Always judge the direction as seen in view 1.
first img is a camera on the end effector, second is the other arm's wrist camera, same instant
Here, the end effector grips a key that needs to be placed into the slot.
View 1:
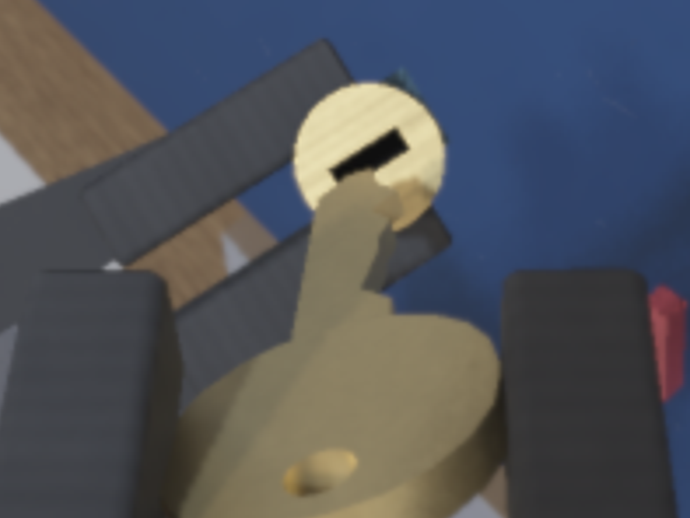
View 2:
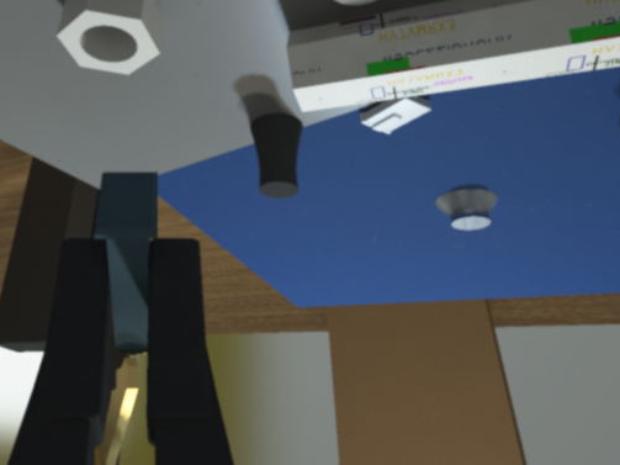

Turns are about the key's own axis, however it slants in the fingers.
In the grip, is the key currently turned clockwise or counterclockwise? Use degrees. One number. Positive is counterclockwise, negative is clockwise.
16
